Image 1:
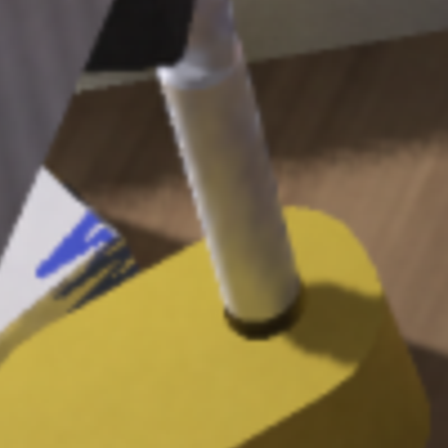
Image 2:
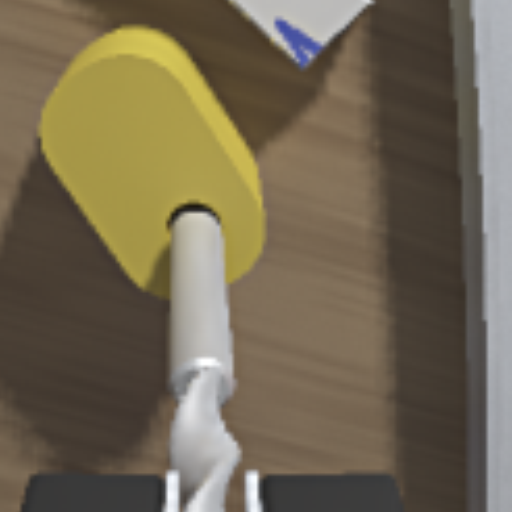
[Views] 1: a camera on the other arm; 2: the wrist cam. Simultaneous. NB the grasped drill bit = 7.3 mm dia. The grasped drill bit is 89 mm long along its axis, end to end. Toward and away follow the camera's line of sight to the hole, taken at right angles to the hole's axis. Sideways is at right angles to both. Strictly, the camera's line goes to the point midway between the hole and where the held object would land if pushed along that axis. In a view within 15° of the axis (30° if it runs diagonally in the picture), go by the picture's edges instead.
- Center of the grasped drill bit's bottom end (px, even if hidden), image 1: (262, 290)
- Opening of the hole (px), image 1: (266, 302)
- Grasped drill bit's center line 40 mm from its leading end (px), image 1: (198, 52)
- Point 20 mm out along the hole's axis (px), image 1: (216, 196)
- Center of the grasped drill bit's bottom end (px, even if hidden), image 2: (195, 232)
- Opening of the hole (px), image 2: (193, 228)
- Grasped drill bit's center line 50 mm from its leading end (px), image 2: (204, 442)
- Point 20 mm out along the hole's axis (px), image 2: (191, 283)
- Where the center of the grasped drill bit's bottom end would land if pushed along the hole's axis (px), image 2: (196, 228)
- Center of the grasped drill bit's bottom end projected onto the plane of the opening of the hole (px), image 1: (266, 299)
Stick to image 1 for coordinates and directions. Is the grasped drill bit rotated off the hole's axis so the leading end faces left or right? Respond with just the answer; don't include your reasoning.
Left
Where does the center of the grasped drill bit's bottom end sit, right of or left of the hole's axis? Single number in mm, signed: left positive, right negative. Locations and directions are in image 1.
0
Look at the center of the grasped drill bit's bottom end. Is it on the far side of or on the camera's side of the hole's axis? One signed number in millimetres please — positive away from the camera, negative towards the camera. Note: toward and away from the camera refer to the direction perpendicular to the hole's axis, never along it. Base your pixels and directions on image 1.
0
